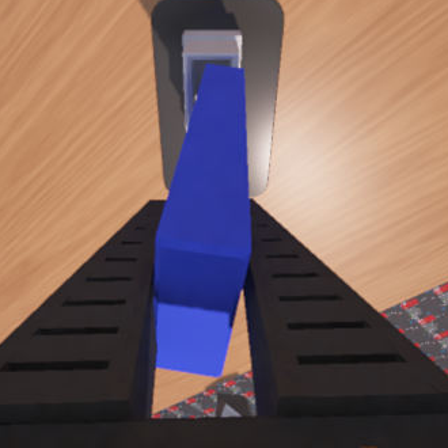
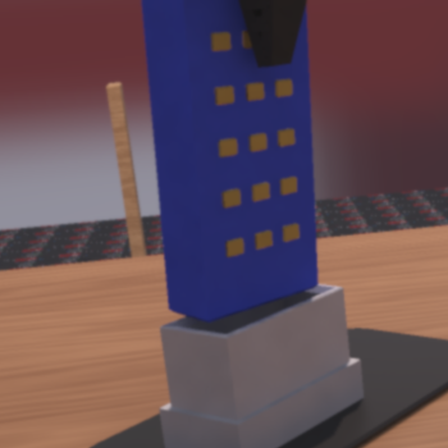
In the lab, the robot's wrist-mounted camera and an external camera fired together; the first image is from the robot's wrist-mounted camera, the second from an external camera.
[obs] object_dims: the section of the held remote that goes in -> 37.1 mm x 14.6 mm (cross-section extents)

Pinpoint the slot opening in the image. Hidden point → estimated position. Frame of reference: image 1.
(211,106)
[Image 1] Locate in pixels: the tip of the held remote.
(219,108)
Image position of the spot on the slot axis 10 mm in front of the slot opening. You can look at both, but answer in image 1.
(210,116)
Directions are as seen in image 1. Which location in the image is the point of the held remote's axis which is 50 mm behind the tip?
(209,186)
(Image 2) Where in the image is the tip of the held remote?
(246,300)
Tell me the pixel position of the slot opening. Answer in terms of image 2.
(255,305)
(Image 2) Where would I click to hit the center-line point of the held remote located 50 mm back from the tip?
(233,101)
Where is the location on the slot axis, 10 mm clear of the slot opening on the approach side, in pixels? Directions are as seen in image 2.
(251,267)
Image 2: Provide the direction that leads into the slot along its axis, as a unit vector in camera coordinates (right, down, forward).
[0.05, 0.96, 0.29]
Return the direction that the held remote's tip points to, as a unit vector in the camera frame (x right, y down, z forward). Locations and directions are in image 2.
[-0.01, 0.95, 0.31]
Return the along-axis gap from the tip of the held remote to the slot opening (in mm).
0.8 mm
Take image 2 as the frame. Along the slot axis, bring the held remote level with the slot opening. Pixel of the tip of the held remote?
(246,303)
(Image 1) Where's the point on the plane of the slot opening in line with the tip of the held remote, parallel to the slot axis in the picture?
(219,107)
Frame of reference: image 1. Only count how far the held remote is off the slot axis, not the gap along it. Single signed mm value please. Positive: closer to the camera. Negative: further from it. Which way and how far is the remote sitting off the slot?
-0.7
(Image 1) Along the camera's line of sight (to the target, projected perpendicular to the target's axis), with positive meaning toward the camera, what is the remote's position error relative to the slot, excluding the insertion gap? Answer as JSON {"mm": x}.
{"mm": -0.7}
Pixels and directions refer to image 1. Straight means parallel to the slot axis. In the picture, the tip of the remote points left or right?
right
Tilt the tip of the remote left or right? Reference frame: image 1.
Left
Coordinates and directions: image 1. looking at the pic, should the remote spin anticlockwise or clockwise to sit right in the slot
anticlockwise
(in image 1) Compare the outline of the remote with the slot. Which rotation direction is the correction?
Counterclockwise
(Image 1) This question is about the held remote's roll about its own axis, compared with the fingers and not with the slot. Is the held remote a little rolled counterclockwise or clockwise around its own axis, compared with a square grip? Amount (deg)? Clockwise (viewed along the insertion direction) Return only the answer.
clockwise, 6°
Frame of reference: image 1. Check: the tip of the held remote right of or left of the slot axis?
right
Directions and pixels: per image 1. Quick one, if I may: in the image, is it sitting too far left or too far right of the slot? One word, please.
right
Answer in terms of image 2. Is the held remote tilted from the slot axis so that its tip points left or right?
left
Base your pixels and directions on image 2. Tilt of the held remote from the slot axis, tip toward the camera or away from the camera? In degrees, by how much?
away, 2°
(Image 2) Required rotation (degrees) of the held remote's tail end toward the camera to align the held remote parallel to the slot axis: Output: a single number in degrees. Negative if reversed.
-2
